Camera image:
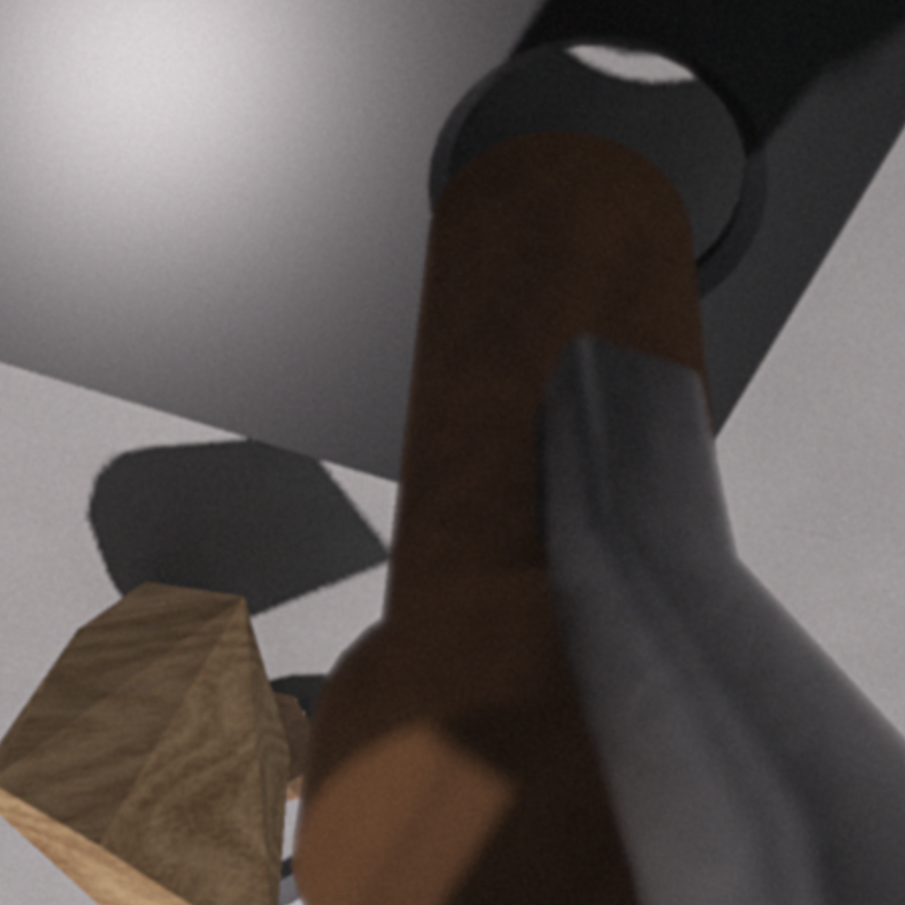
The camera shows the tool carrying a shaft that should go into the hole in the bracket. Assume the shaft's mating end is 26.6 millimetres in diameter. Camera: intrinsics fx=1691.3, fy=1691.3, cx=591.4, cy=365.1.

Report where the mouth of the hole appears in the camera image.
[598, 192]
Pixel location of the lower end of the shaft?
[560, 236]
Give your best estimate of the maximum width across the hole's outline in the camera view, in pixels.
300
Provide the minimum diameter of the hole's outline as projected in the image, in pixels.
259
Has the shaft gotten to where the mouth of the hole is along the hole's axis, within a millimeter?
No
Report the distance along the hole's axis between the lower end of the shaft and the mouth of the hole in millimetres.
4 mm
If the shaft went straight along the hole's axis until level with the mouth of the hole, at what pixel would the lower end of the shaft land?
[559, 214]
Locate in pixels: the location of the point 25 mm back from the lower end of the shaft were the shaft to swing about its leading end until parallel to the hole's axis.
[563, 384]
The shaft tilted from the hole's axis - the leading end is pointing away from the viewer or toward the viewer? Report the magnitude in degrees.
1° toward
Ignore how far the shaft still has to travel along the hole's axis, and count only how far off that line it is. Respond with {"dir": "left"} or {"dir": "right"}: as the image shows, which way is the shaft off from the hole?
{"dir": "left"}
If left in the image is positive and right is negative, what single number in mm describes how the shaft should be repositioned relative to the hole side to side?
-4 mm
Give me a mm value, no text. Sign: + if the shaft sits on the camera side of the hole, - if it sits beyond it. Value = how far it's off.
-2
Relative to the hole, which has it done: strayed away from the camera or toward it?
away
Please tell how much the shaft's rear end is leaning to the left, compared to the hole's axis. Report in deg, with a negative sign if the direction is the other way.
1
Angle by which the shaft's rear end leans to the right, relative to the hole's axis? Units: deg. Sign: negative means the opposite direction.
-1
